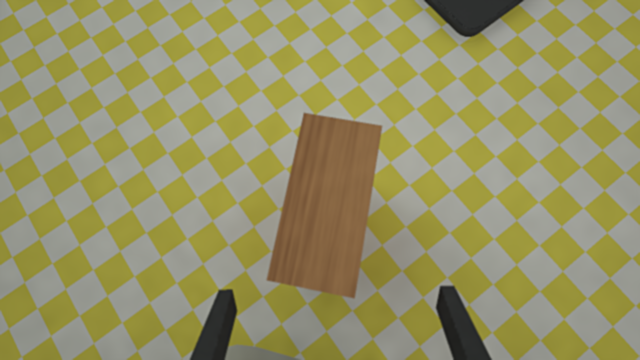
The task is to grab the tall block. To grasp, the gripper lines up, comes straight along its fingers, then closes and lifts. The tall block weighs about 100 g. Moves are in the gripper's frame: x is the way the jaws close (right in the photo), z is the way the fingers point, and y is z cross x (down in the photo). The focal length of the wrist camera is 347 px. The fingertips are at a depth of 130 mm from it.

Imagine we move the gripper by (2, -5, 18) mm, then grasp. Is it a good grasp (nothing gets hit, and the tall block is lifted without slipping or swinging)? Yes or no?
Yes

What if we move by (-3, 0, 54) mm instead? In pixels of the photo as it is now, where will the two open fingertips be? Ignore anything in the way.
(253, 215) and (402, 212)

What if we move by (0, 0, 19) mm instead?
(245, 264) and (424, 260)
